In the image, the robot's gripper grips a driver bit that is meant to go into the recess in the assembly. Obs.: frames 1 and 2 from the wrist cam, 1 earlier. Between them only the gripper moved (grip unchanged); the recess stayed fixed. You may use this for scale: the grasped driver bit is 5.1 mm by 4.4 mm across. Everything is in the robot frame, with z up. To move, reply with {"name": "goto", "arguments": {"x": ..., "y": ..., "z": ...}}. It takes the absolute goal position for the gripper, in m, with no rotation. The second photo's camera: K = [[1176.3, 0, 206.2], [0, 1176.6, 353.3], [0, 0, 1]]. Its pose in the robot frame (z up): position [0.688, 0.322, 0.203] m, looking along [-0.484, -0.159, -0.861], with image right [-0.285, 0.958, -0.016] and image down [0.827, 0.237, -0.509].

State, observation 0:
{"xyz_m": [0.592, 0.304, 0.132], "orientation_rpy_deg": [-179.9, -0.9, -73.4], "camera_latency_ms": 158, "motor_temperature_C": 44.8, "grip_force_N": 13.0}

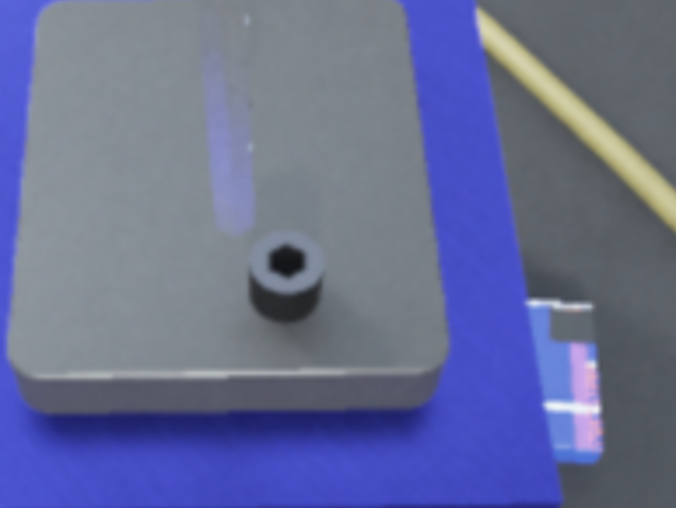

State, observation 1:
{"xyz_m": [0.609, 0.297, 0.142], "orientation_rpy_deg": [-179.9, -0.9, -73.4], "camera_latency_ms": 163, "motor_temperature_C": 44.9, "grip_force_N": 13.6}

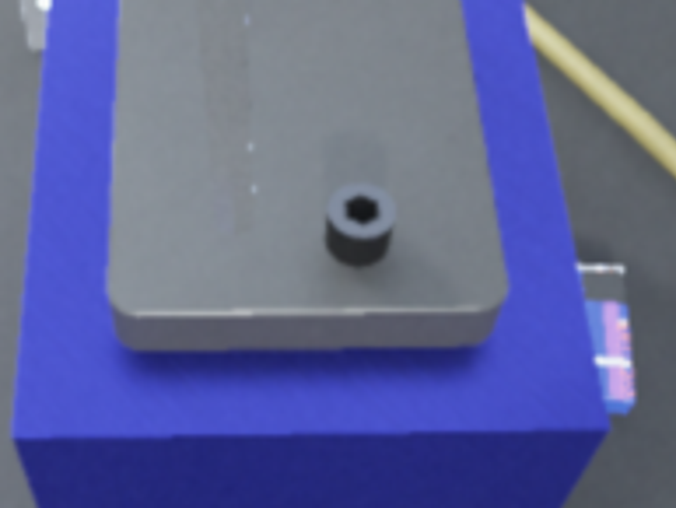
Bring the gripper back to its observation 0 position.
{"name": "goto", "arguments": {"x": 0.592, "y": 0.304, "z": 0.132}}

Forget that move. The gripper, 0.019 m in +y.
{"name": "goto", "arguments": {"x": 0.609, "y": 0.316, "z": 0.142}}
